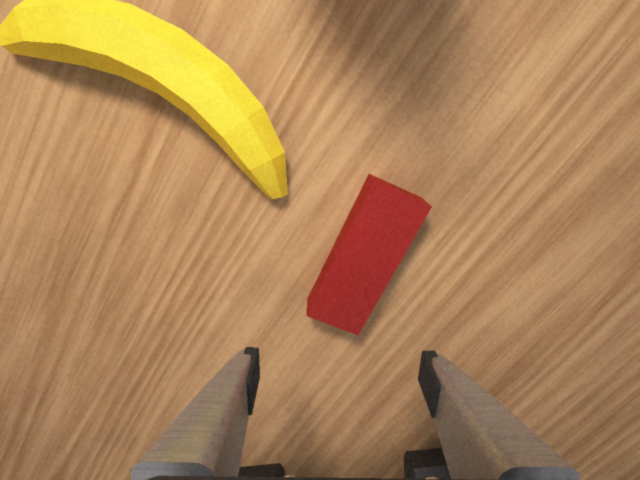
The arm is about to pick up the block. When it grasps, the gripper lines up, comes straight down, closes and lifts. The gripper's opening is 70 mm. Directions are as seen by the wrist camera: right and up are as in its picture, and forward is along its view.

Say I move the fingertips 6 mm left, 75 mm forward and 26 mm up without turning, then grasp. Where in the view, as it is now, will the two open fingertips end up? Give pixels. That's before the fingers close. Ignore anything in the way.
(270, 282) and (378, 285)

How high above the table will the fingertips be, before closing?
9 mm

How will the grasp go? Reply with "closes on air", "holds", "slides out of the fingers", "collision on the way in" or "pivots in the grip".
collision on the way in
